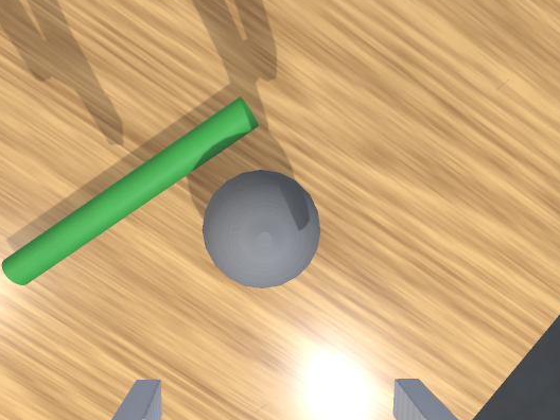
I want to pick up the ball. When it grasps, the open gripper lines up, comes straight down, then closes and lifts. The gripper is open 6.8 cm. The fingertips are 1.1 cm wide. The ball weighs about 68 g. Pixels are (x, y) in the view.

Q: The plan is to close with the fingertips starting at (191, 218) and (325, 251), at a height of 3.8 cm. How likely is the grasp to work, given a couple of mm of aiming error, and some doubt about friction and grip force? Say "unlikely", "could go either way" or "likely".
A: could go either way
